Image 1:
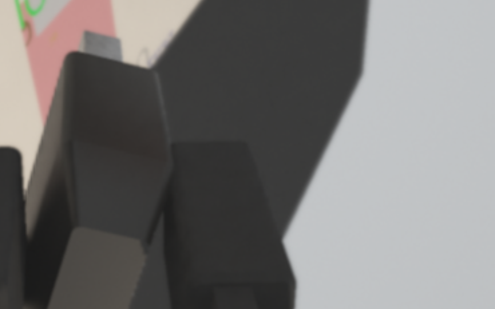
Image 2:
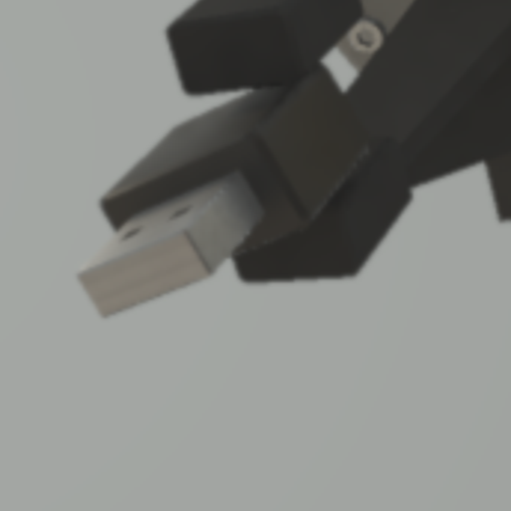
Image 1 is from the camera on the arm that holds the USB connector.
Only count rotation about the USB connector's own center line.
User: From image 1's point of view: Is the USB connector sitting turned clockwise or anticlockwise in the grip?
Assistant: clockwise

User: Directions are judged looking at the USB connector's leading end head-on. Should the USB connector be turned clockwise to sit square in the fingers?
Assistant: yes
